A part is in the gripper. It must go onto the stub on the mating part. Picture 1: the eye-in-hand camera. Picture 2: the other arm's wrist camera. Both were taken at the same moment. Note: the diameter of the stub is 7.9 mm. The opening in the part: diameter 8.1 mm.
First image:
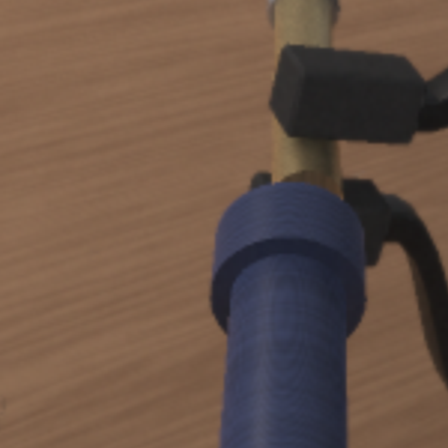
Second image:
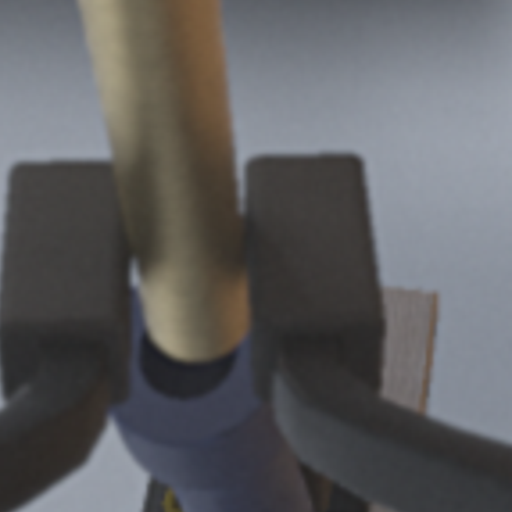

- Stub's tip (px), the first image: (307, 201)
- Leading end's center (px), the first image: (290, 241)
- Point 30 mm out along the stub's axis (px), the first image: (311, 363)
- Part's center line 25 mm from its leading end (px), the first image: (284, 408)
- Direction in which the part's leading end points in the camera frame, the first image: [0.01, -0.60, 0.80]
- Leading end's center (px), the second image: (187, 351)
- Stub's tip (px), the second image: (199, 310)
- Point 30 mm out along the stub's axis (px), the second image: (223, 467)
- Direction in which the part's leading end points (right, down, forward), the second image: [-0.17, -0.62, -0.77]
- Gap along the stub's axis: 12 mm
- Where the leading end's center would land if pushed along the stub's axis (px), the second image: (175, 282)
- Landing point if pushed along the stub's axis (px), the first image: (289, 184)
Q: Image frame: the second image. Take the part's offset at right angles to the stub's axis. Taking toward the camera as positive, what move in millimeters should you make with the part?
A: 3 mm
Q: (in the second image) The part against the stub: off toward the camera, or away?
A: away
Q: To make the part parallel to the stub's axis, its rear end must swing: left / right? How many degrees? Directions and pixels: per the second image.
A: Left, 5.4 degrees
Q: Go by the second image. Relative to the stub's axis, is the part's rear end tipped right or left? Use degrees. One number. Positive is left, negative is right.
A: -5.4
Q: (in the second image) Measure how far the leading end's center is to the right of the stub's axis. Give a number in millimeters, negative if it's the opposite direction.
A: -1
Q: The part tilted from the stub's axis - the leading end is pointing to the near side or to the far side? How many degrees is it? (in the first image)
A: Near side, 5.2 degrees
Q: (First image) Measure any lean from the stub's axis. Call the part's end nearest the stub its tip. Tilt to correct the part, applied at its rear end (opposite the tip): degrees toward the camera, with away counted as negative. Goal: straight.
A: 5.2°
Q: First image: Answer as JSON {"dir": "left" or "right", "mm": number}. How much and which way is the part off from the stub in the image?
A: {"dir": "left", "mm": 2}
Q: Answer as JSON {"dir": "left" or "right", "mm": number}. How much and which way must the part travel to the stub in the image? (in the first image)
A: {"dir": "right", "mm": 2}
